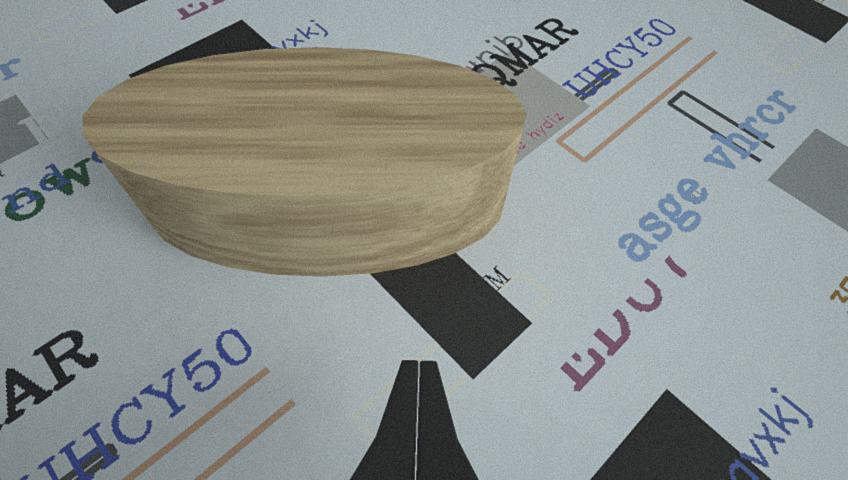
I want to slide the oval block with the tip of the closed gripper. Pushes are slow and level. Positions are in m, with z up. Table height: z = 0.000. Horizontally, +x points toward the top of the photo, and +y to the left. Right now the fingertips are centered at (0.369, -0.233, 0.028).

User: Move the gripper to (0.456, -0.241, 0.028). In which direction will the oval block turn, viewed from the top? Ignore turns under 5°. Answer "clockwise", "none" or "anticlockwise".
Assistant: anticlockwise

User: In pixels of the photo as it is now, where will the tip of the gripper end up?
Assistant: (448, 82)

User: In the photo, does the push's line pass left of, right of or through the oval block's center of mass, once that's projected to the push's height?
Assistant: Right of it

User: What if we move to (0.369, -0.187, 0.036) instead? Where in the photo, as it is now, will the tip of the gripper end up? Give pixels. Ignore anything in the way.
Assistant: (172, 369)

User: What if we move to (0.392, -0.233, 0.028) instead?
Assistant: (419, 281)

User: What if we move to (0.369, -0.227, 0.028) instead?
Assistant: (387, 382)
